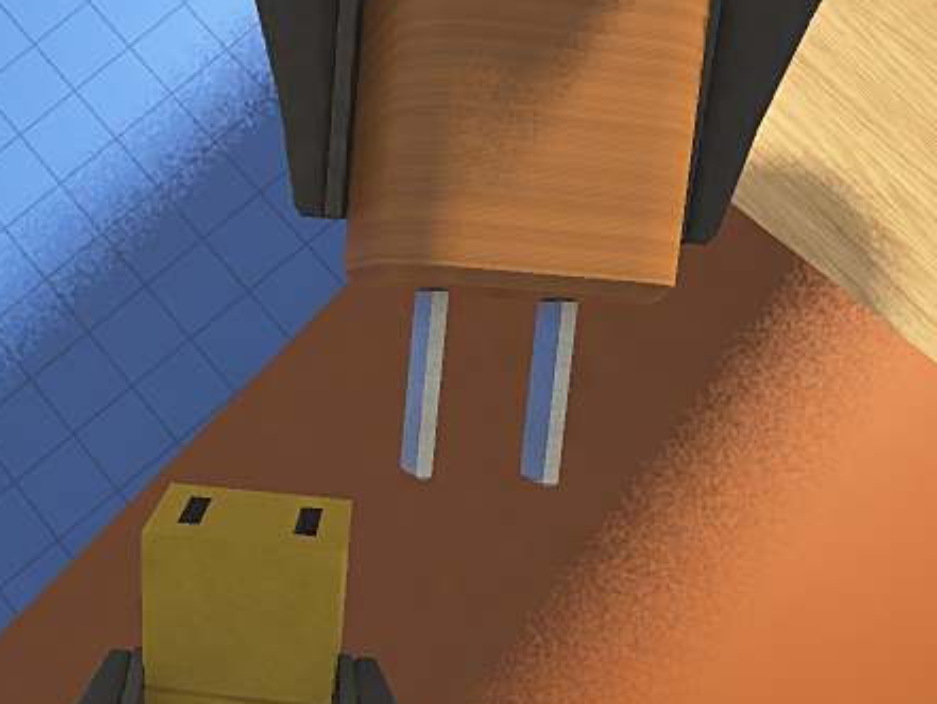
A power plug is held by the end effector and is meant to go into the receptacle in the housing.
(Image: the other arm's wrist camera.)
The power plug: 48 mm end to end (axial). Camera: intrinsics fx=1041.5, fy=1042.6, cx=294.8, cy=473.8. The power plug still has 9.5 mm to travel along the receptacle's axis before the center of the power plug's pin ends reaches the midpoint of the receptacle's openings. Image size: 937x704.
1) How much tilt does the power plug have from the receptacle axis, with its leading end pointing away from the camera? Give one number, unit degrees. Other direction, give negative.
-14
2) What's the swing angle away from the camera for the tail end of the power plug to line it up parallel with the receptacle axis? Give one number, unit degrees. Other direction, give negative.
-14
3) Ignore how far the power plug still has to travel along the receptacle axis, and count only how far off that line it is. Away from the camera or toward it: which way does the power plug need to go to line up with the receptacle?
away
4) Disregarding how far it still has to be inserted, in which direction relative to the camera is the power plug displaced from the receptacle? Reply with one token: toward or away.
toward
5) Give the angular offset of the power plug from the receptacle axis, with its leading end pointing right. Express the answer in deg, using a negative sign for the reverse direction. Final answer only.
0
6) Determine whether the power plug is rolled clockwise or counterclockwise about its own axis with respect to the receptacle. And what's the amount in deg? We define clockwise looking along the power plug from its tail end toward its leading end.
counterclockwise, 15°
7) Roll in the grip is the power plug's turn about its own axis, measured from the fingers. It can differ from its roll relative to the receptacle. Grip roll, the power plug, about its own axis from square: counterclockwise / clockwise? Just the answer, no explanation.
counterclockwise
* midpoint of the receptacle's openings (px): [251, 515]
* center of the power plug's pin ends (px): [477, 478]
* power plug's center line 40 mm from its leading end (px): [519, 57]
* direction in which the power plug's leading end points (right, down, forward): [-0.07, 0.99, 0.15]
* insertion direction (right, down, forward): [-0.05, 0.92, 0.38]
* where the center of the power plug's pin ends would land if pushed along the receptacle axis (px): [466, 563]
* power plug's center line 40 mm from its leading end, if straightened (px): [531, 42]
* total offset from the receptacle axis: 24.3 mm
